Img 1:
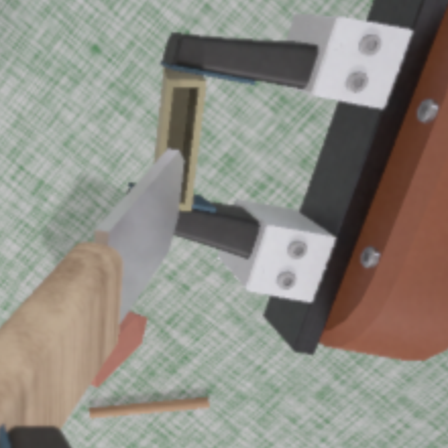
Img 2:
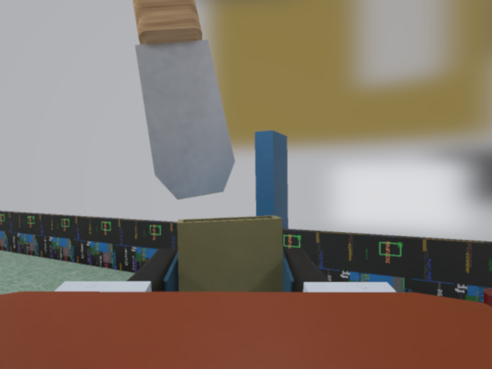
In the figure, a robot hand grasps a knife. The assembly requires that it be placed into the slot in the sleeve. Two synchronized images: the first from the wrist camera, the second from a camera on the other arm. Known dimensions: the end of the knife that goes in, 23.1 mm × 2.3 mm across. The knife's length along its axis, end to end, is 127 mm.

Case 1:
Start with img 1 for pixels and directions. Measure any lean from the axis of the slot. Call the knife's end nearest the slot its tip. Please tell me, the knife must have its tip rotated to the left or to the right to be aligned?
To the left.

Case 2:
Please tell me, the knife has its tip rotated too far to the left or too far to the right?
Too far to the right.

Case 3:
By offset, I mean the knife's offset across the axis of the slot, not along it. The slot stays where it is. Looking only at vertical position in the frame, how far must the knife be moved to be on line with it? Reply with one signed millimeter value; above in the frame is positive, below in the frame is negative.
+8.0 mm

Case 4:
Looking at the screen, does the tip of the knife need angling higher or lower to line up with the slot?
Lower

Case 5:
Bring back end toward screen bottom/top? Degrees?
Toward screen top, 8.2°
